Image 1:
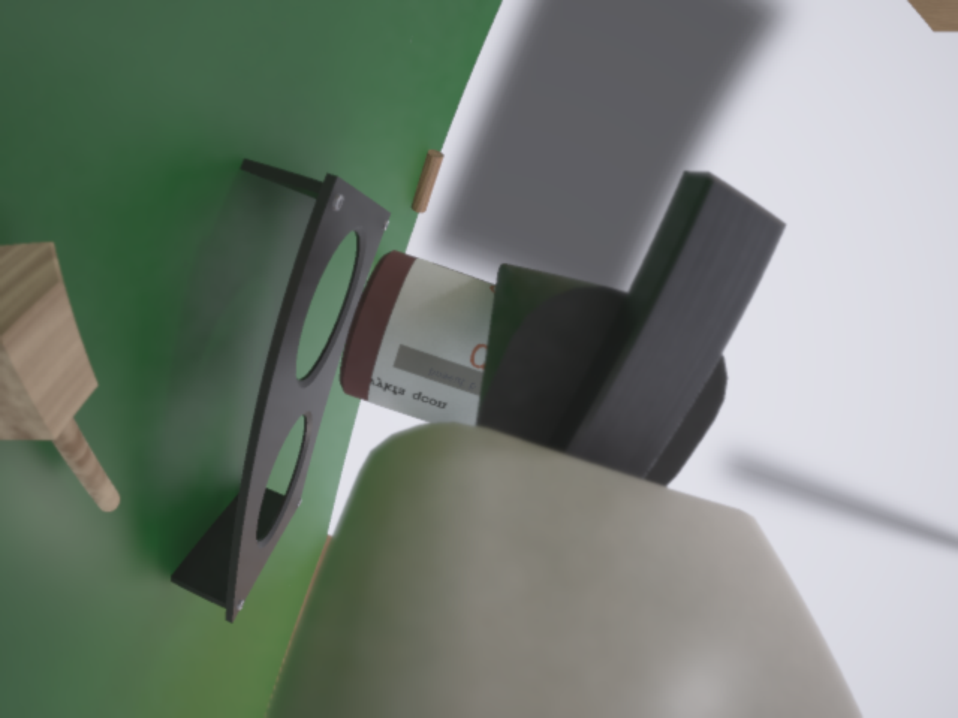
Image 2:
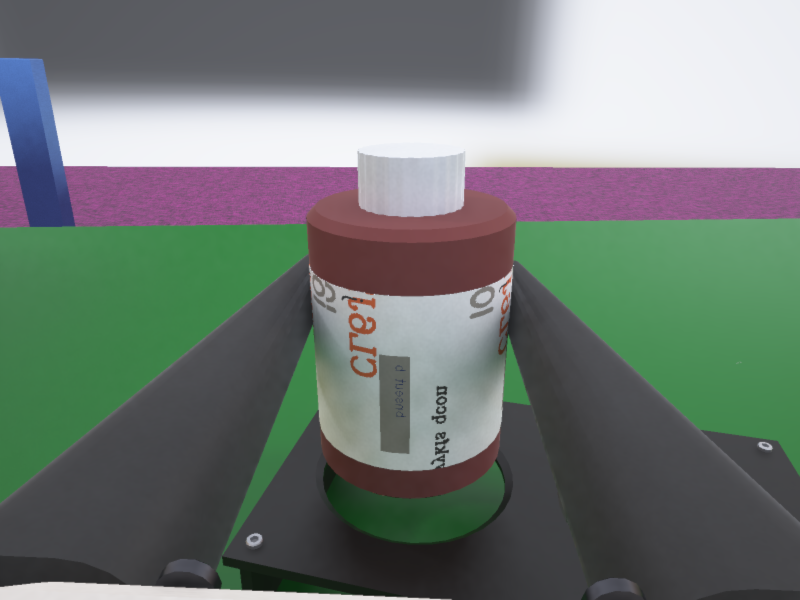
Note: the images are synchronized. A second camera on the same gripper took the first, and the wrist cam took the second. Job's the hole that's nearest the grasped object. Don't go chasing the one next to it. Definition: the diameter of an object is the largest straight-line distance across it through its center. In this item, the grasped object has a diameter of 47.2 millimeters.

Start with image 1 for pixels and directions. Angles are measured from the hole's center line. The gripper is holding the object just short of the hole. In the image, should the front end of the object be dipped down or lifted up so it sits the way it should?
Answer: up

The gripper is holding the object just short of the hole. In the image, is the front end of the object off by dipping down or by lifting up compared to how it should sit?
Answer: down

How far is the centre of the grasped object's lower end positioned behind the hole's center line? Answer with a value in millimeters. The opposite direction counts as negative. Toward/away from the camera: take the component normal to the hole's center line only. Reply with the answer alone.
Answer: -4.1

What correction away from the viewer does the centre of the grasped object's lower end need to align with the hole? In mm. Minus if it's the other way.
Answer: +4.1

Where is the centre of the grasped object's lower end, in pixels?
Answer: (364, 320)

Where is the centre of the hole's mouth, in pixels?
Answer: (333, 307)

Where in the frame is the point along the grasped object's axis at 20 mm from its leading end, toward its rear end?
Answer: (425, 340)

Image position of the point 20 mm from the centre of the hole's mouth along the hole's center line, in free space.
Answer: (390, 329)

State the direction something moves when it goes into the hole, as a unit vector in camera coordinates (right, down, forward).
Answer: [-0.93, -0.35, -0.13]

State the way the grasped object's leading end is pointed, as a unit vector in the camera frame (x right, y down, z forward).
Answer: [-0.94, -0.32, -0.12]

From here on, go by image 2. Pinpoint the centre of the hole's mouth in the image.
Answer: (414, 469)

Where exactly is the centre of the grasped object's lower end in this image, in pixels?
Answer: (410, 442)

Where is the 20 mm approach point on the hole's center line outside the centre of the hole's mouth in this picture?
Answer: (416, 408)

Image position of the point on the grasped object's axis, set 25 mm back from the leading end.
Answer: (410, 360)

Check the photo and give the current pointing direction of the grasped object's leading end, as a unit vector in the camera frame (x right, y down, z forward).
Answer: [0.00, 0.92, 0.38]

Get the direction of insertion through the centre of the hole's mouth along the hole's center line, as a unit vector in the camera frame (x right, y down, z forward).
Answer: [-0.03, 0.92, 0.38]

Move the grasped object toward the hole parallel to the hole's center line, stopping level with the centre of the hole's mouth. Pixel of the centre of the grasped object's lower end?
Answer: (408, 478)

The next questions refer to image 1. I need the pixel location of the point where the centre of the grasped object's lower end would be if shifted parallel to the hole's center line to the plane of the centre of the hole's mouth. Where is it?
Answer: (330, 307)

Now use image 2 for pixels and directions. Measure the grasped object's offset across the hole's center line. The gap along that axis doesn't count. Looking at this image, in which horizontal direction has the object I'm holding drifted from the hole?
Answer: To the left.

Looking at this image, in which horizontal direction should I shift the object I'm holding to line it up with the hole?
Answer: To the right.
